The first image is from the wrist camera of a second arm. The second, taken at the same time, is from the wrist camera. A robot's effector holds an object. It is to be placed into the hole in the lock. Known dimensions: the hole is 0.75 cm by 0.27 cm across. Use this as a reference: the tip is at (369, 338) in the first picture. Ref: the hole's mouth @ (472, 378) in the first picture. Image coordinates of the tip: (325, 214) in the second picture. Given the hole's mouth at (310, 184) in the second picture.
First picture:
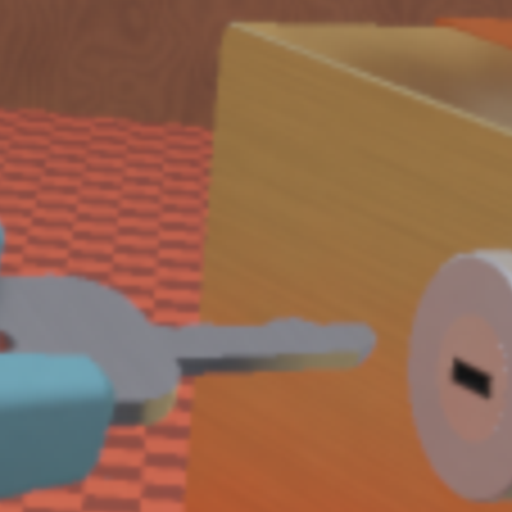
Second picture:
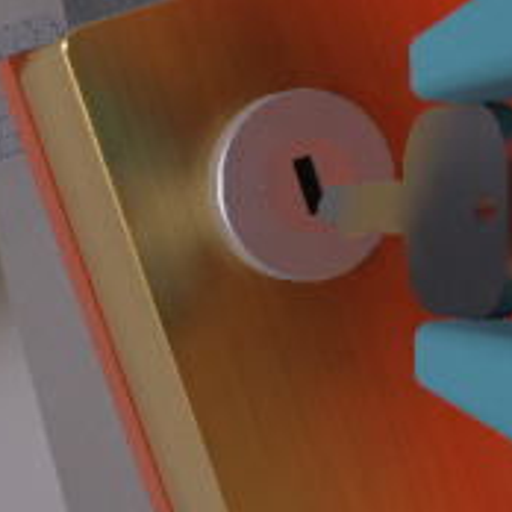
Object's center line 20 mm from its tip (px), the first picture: (188, 346)
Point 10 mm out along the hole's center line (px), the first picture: (386, 382)
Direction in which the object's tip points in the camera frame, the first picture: [0.82, -0.11, 0.55]
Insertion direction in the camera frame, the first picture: [0.82, -0.11, 0.55]
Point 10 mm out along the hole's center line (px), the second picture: (342, 182)
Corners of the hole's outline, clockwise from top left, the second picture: (291, 160), (310, 154), (328, 208), (310, 215)
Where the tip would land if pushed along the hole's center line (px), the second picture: (292, 215)
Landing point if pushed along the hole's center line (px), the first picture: (460, 335)
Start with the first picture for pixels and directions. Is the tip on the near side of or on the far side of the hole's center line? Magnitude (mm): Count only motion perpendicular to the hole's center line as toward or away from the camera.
1.7 mm to the far side
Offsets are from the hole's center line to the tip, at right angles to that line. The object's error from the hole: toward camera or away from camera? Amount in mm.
Away from camera, 1.7 mm.
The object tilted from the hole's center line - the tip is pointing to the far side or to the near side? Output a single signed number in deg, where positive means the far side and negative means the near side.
0
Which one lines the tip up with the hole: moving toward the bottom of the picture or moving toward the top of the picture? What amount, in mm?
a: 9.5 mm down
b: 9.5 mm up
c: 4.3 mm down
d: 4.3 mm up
c
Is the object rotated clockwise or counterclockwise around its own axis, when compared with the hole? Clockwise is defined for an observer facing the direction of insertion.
Clockwise
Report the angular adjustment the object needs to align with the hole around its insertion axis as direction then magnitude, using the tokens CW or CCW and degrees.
CCW 19
